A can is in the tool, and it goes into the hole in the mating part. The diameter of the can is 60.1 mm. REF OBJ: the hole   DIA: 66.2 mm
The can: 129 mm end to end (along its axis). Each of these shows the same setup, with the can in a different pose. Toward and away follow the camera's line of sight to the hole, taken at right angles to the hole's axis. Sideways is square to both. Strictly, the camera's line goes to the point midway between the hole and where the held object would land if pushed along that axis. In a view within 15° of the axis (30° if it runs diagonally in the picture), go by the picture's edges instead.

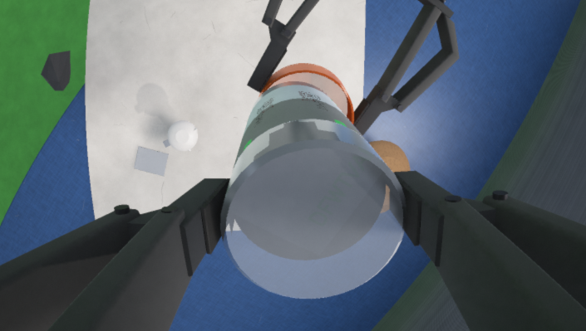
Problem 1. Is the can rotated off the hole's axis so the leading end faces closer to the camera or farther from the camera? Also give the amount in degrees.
Farther, 7 deg
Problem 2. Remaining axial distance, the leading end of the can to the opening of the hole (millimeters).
11.1 mm

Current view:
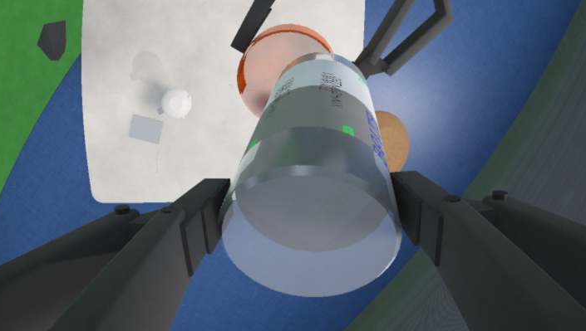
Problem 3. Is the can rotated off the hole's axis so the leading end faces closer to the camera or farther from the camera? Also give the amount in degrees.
0 deg
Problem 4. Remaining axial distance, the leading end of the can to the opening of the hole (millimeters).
12.9 mm

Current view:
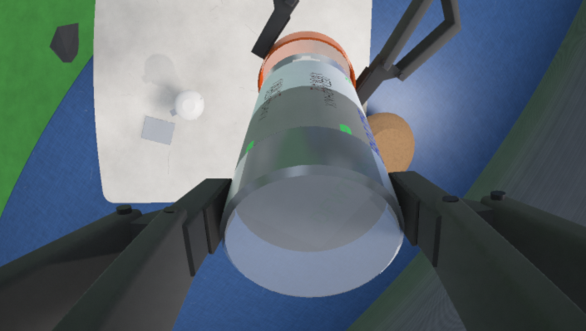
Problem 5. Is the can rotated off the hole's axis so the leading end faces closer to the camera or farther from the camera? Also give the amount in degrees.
0 deg
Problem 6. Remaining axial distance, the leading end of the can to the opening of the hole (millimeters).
22.8 mm

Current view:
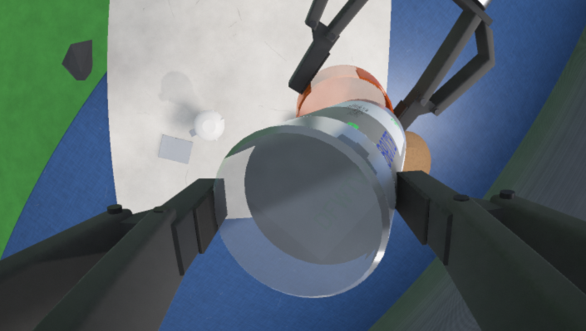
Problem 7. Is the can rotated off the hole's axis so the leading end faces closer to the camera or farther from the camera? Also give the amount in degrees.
Farther, 23 deg
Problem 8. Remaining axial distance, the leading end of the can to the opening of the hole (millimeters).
19.5 mm

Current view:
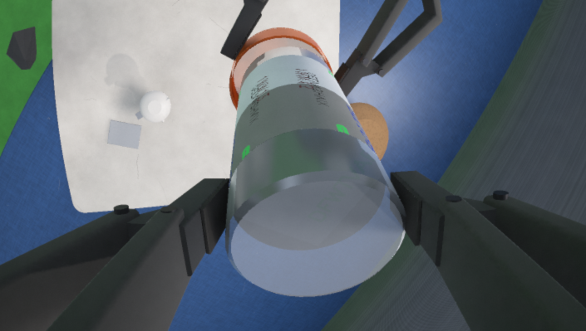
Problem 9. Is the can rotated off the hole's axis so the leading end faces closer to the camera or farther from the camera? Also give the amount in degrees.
0 deg
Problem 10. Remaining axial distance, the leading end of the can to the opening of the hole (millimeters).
8.2 mm

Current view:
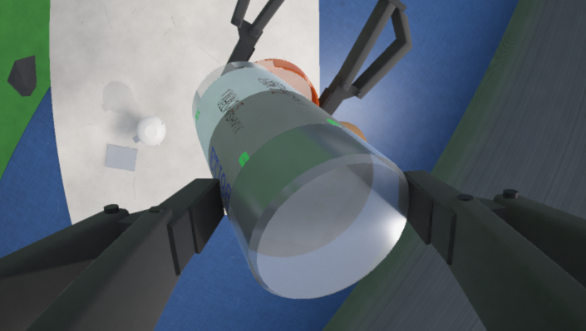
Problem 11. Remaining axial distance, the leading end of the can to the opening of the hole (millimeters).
35.9 mm

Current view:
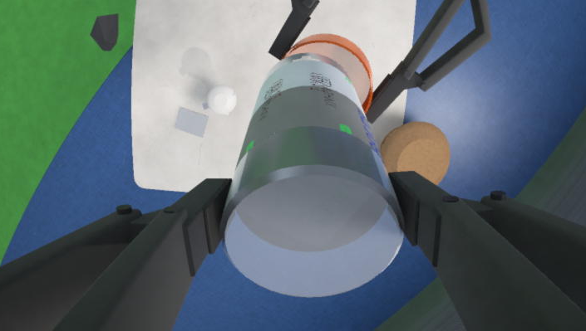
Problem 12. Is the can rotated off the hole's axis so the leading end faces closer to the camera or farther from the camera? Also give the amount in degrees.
Farther, 4 deg
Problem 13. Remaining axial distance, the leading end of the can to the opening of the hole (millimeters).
16.1 mm

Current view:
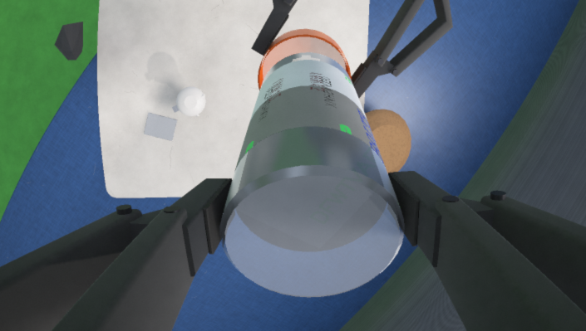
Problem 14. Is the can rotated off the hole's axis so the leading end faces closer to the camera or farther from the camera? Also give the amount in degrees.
0 deg
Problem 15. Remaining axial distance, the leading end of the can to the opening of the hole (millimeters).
35.6 mm
